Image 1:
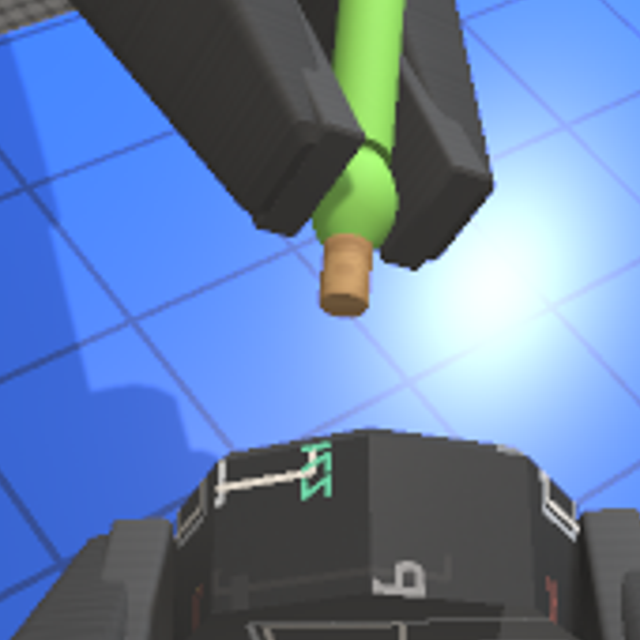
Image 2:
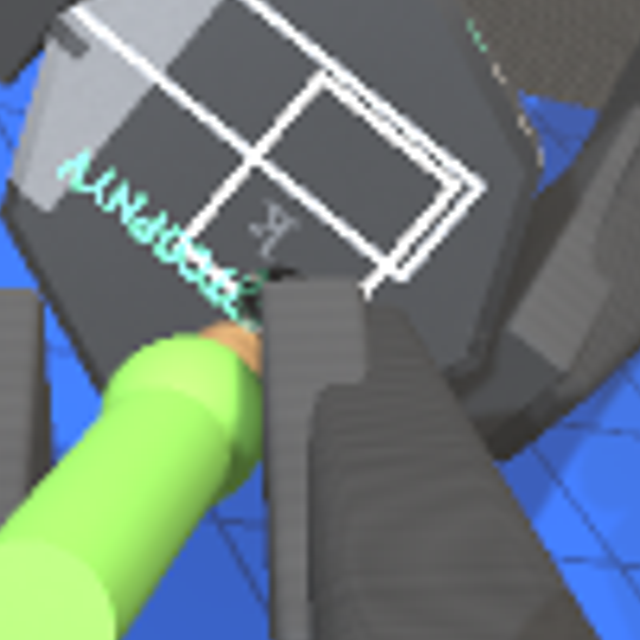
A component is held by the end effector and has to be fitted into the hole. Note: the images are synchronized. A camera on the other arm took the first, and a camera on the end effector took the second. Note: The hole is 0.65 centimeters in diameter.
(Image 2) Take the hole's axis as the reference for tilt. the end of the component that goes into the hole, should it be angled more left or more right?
left
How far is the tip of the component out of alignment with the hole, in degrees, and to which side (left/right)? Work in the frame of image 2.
6 degrees, right
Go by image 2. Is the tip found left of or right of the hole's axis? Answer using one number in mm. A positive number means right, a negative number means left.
-1.5
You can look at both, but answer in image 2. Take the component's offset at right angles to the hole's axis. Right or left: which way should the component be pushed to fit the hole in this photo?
It should be pushed to the right.
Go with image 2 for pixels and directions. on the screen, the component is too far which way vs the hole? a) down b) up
b
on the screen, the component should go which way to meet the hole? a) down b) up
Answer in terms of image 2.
a
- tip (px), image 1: (343, 305)
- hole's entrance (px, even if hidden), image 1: (320, 517)
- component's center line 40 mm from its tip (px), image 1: (369, 27)
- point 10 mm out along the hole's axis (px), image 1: (320, 429)
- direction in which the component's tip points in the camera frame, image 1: [-0.07, 0.89, -0.45]
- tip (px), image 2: (228, 365)
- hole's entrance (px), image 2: (278, 309)
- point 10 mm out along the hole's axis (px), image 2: (268, 341)
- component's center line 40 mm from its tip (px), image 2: (75, 565)
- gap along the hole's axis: 24.7 mm
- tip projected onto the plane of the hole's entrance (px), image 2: (257, 282)
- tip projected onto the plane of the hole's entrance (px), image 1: (343, 514)
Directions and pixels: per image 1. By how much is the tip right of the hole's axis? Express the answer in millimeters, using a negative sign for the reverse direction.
2.4
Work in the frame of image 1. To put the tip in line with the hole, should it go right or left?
left
